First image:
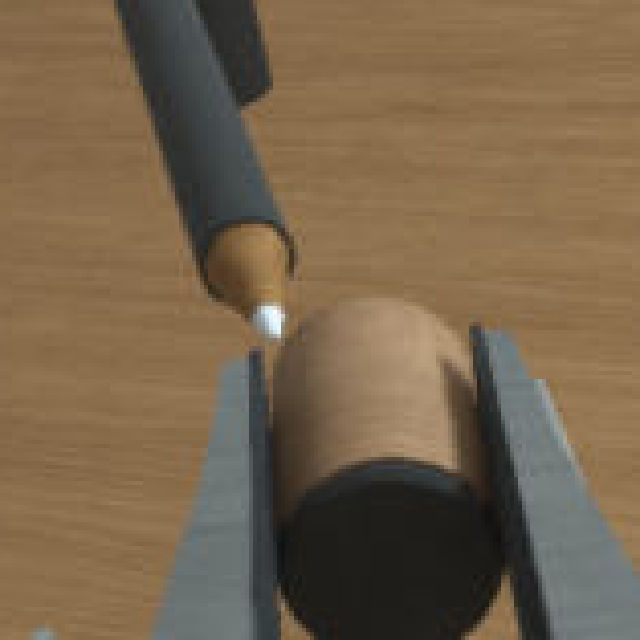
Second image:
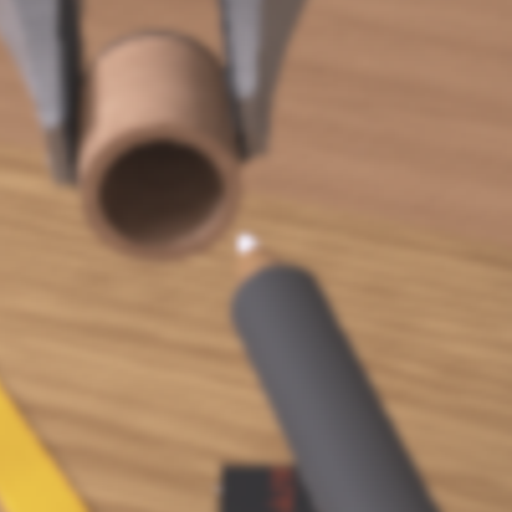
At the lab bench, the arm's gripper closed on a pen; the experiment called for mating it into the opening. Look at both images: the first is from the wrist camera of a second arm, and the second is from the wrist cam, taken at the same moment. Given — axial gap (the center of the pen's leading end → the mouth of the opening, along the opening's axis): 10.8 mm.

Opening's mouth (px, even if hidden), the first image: [370, 384]
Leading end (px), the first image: [274, 339]
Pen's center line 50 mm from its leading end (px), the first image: [191, 108]
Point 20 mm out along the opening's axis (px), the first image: [357, 264]
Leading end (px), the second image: [245, 241]
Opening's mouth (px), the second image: [161, 194]
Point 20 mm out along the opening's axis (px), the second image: [166, 286]
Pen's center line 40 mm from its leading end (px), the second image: [341, 435]
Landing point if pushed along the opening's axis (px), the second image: [240, 193]
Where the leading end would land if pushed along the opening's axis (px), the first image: [277, 408]
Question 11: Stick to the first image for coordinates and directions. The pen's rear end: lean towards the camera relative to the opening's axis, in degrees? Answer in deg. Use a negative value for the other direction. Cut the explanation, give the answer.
0
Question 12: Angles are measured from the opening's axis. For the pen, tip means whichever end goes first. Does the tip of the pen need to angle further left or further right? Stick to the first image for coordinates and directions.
Further left
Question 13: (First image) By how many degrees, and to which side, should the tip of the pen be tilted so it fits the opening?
10° to the left
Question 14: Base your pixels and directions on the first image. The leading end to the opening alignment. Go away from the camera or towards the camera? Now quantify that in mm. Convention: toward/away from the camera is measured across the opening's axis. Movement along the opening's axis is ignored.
Towards, 1.7 mm
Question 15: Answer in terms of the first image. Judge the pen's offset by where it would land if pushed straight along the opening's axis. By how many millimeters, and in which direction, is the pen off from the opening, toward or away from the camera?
1.7 mm away from the camera
